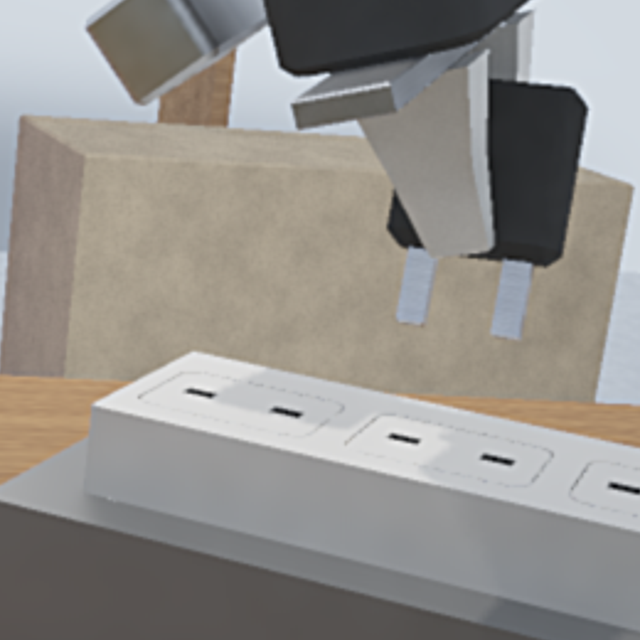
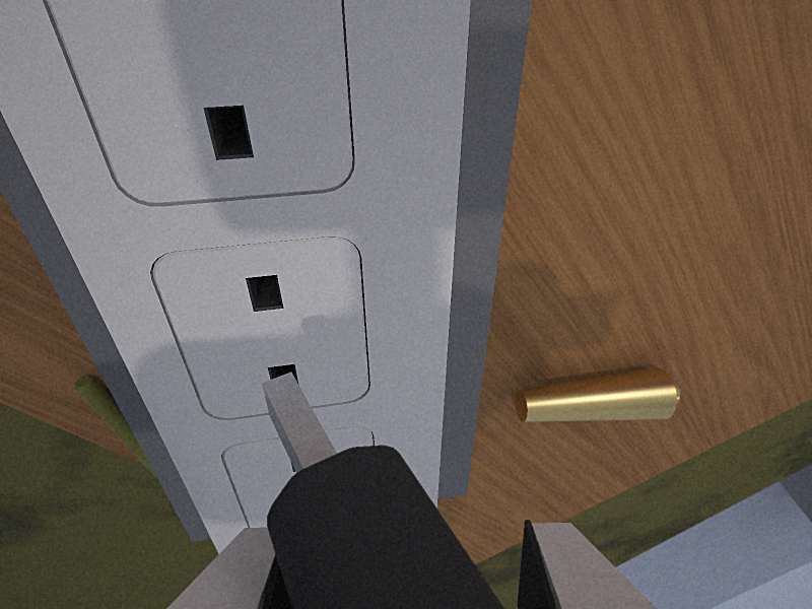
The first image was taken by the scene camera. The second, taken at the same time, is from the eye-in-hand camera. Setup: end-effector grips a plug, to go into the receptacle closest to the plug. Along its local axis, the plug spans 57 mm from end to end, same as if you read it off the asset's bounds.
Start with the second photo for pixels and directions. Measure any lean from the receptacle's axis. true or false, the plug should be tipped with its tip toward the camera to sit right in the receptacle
true

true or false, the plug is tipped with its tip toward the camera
false

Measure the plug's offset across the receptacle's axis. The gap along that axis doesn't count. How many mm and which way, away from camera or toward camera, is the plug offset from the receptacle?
3.7 mm toward the camera.

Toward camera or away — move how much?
3.7 mm away from the camera.

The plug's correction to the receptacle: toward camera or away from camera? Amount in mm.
Away from camera, 3.7 mm.

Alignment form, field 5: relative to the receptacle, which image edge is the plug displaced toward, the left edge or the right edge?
Right edge

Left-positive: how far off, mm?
-2.5 mm

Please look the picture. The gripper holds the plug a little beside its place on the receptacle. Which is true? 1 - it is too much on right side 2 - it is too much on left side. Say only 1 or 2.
1

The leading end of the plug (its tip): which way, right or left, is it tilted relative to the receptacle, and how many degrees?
Left, 19°
